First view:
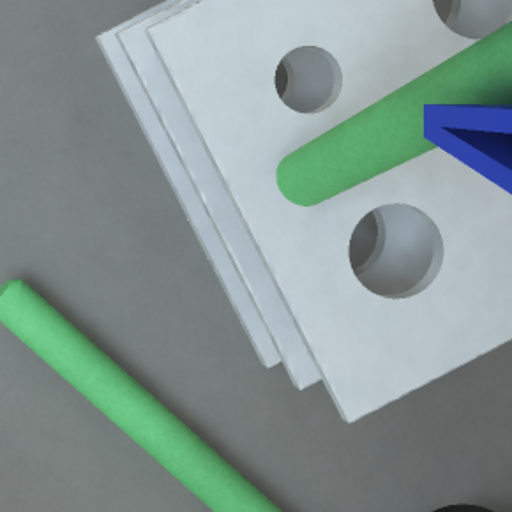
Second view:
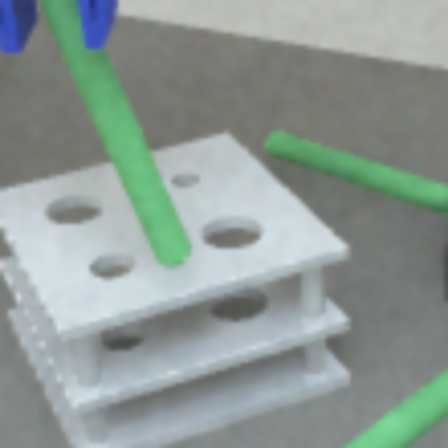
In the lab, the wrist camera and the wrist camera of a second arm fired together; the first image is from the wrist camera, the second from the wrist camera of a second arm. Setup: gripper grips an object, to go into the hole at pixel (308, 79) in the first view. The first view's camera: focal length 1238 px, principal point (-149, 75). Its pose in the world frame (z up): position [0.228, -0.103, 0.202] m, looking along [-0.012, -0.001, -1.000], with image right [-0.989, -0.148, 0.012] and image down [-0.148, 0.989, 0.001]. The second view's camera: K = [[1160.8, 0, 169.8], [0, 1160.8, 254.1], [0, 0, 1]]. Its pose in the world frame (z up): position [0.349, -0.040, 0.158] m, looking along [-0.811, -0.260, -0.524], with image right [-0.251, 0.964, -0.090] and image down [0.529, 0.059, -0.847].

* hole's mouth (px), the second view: (112, 265)
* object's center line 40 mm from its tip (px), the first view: (454, 98)
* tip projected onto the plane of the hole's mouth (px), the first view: (292, 179)
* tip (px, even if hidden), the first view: (299, 180)
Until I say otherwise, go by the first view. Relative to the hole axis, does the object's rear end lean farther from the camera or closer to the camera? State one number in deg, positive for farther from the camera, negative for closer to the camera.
0
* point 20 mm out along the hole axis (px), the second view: (100, 177)
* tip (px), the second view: (177, 259)
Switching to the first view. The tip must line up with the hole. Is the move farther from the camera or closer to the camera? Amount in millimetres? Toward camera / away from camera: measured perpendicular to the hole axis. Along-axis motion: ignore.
farther, 0.6 mm
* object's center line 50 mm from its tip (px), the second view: (73, 28)
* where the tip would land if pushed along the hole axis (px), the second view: (178, 270)
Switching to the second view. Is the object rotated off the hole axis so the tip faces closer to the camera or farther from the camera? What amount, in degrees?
closer, 6 degrees
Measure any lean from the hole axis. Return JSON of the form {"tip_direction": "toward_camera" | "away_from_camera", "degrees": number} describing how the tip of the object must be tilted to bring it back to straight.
{"tip_direction": "away_from_camera", "degrees": 6}
